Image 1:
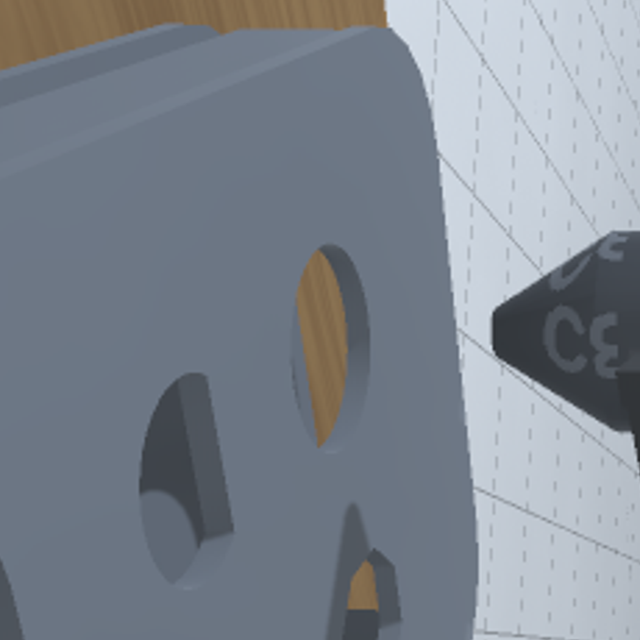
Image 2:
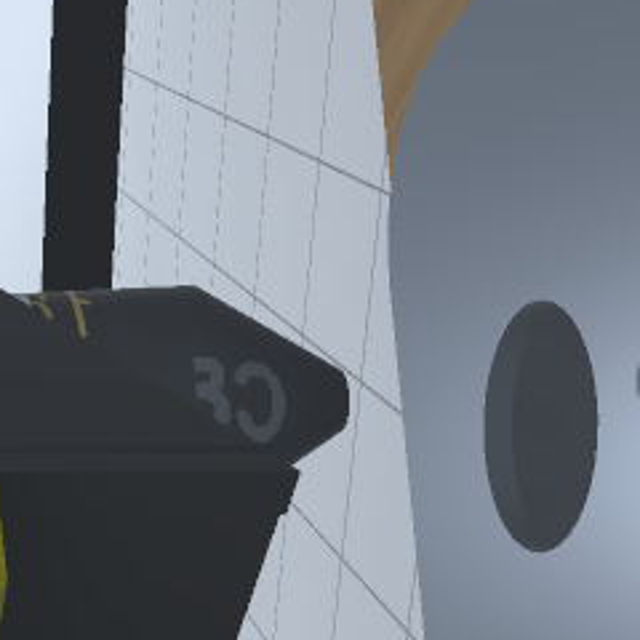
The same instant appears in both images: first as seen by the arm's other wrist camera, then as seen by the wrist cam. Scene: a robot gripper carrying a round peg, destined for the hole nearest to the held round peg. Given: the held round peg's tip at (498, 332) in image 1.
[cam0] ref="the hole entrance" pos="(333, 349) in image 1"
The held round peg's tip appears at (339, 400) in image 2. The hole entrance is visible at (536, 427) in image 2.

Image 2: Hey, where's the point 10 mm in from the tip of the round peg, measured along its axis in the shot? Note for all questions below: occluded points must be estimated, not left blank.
(207, 406)

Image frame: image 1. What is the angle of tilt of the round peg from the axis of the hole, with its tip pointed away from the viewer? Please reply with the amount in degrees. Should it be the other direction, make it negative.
2

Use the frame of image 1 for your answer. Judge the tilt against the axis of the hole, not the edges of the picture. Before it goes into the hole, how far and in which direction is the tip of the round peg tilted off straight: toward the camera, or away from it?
2° away from the camera

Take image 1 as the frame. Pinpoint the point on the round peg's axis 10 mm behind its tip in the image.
(606, 331)

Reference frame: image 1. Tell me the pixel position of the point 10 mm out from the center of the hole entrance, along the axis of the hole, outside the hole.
(443, 351)

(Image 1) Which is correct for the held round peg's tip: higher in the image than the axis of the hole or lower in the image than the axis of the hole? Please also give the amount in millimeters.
Higher, 1.7 mm

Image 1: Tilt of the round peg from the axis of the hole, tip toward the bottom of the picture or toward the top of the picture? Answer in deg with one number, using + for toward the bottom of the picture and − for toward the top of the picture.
1

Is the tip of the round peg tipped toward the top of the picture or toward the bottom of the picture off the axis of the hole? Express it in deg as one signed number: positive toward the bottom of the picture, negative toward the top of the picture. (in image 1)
1

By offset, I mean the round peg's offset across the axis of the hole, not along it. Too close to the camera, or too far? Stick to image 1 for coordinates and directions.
Too far.

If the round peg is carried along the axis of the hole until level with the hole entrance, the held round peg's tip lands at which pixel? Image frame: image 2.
(527, 396)

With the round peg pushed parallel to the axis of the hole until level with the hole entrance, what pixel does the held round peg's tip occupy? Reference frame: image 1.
(342, 330)

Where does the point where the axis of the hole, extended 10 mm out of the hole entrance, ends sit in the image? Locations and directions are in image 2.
(404, 429)

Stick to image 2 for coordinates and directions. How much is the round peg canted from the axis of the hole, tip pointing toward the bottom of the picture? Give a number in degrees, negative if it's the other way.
-2

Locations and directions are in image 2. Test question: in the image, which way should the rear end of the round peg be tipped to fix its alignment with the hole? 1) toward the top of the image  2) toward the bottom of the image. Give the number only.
1

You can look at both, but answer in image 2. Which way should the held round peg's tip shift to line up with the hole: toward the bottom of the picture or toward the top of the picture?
Down
